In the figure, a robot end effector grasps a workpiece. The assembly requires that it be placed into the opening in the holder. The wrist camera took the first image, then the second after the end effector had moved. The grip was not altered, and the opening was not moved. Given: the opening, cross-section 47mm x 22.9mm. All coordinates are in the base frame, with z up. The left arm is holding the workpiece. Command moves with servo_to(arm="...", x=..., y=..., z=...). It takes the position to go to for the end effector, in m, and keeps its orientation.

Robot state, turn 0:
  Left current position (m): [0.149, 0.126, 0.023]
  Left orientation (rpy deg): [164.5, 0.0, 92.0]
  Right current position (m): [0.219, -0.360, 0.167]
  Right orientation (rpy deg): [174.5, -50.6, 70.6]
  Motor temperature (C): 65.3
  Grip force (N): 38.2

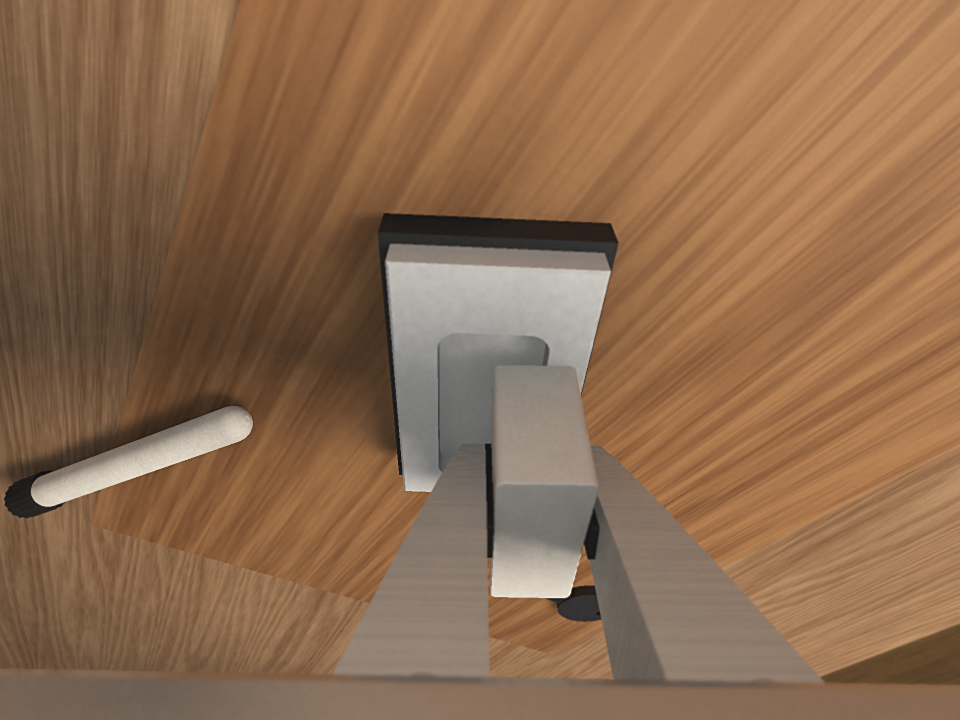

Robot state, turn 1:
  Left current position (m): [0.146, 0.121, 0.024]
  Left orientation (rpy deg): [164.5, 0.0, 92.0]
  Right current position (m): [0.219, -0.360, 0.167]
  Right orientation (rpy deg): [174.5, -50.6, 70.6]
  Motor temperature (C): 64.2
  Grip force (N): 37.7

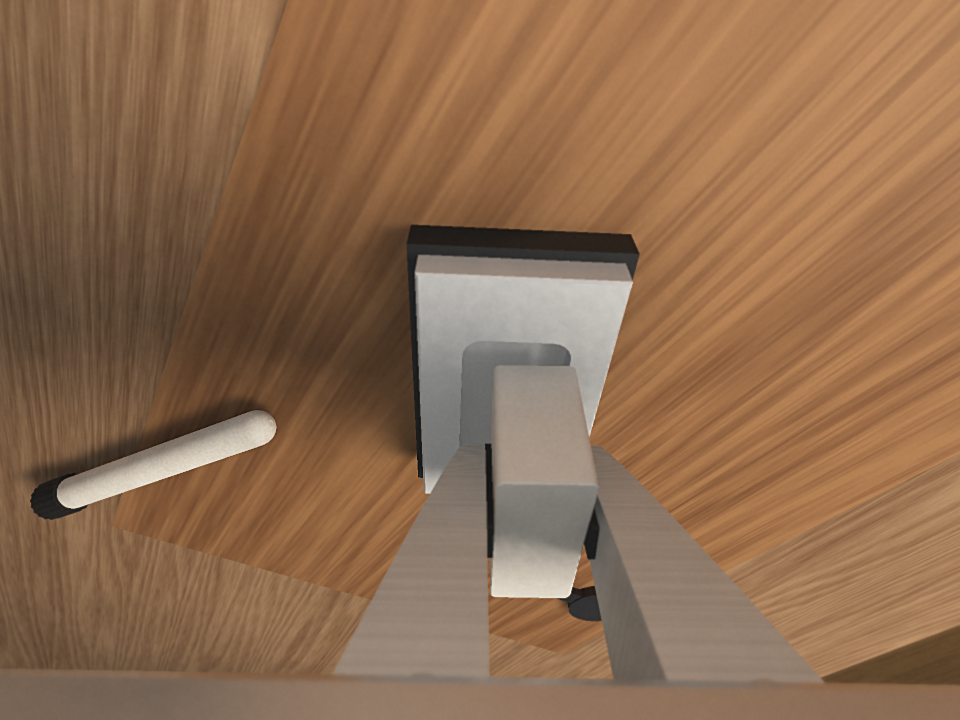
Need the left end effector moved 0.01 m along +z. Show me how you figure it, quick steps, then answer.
Now at [0.146, 0.121, 0.024]
Move by [0.000, 0.000, 0.010]
x: 0.146 + 0.000 = 0.146
y: 0.121 + 0.000 = 0.121
z: 0.024 + 0.010 = 0.034
Final answer: servo_to(arm="left", x=0.146, y=0.121, z=0.034)
